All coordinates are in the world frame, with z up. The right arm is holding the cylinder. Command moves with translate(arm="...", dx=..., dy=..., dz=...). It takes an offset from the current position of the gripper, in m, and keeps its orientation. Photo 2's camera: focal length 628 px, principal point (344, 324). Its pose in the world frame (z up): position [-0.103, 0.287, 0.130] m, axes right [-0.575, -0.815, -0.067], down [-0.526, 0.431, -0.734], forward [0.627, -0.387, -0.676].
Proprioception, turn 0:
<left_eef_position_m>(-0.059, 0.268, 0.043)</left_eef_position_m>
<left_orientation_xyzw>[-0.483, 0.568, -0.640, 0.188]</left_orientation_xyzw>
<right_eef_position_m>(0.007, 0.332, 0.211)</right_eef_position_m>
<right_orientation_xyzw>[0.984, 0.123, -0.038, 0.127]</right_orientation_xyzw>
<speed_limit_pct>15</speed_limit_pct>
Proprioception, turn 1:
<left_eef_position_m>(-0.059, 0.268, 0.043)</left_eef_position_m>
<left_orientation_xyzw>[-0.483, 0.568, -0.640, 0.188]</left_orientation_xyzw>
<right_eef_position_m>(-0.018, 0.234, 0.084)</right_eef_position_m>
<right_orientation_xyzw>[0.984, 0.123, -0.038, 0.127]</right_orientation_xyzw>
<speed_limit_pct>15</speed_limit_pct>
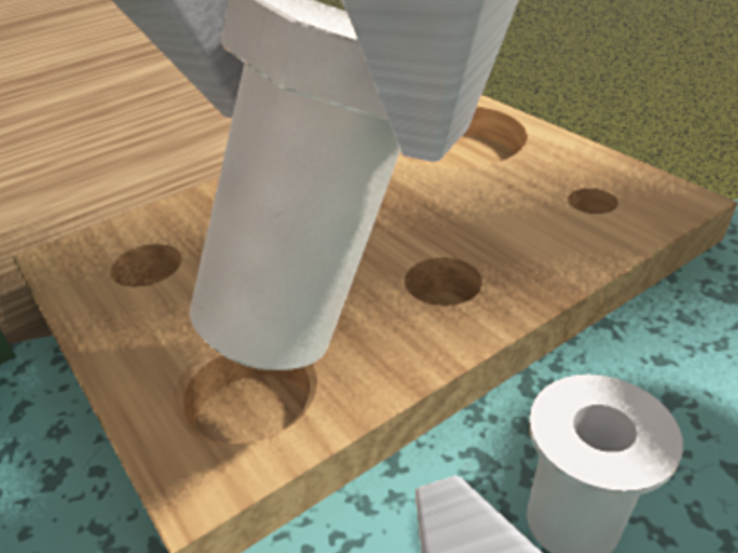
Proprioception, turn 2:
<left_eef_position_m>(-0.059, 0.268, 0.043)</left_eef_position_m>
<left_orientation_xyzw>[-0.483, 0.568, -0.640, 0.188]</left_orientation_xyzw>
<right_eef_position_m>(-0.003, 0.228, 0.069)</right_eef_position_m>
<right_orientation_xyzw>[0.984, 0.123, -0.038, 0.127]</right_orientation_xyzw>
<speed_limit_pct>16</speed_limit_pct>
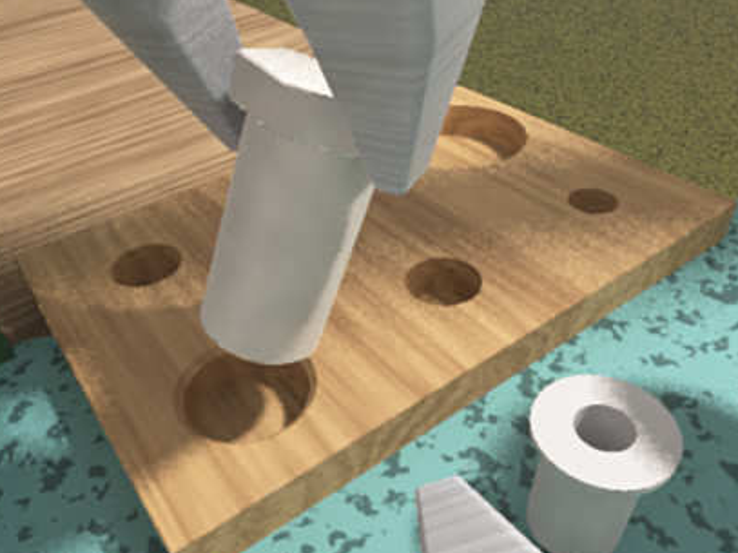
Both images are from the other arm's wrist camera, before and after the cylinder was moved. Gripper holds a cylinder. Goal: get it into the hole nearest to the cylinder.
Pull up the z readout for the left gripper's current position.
0.043
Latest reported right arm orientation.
[0.984, 0.123, -0.038, 0.127]
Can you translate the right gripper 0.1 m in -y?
translate(arm="right", dx=0.000, dy=-0.100, dz=0.000)
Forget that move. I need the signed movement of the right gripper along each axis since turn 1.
(0.015, -0.006, -0.015)
